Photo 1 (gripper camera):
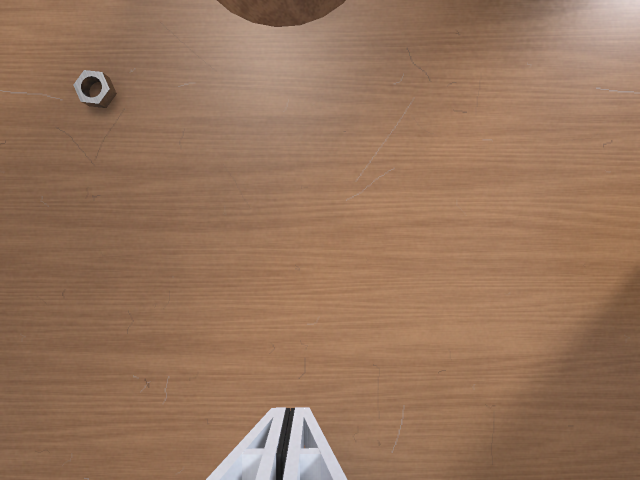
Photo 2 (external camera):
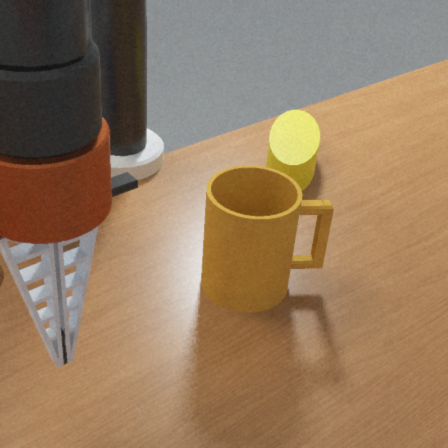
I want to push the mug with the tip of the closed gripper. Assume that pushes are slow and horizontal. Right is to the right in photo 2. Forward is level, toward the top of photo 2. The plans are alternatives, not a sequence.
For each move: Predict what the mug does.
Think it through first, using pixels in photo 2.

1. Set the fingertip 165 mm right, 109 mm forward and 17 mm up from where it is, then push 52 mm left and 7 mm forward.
Center of mass: [255, 244]
Path: [304, 247] to [237, 238]
Looking along the push, its line passes 39 mm left of the center of mass.
Pushing on the left turns it clockwise.
Answer: It slides, and turns clockwise by about 25° (seen from above).

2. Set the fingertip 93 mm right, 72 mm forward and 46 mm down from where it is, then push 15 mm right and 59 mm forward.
Center of mass: [255, 244]
Path: [204, 337] to [224, 286]
Looking along the push, its line passes 19 mm left of the center of mass.
Pushing on the left turns it clockwise.
Answer: It slides, and turns clockwise by about 15° (seen from above).

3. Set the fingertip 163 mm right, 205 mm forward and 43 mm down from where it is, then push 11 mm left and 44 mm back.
Center of mass: [255, 244]
Path: [283, 234] to [274, 264]
Looking along the push, its line passes 17 mm left of the center of mass.
Pushing on the left turns it clockwise.
Answer: It slides, and turns clockwise by about 20° (seen from above).
